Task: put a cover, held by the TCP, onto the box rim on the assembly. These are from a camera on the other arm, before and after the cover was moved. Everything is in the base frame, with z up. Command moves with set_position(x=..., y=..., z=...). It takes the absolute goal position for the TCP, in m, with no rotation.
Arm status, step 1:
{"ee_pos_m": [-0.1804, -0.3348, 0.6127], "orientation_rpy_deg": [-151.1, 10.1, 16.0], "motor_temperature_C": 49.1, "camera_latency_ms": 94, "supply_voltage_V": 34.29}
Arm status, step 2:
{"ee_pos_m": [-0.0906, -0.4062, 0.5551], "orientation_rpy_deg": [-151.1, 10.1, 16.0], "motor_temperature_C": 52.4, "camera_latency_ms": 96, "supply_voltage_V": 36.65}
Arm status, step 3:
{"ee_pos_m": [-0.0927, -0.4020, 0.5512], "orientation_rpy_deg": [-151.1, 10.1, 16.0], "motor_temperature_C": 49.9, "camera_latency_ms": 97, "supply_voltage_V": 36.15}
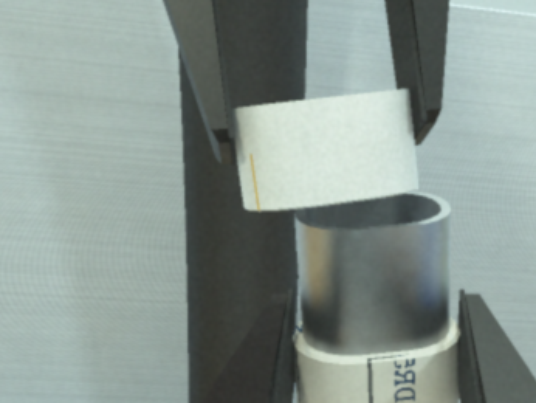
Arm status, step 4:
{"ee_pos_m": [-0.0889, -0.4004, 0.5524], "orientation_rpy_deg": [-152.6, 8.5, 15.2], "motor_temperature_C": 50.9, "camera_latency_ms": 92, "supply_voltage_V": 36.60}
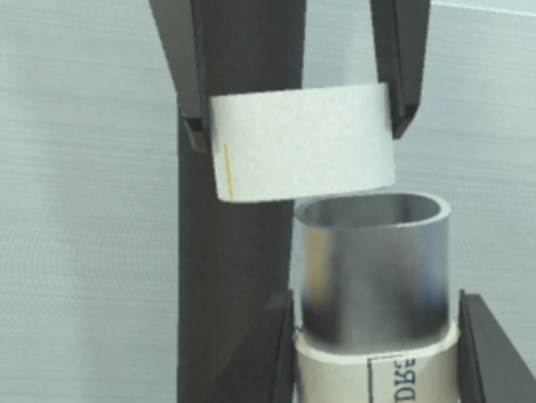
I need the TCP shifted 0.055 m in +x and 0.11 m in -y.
set_position(x=-0.0339, y=-0.5104, z=0.5524)
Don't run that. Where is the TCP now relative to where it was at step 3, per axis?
[0.0038, 0.0016, 0.0012]
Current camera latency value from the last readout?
92 ms
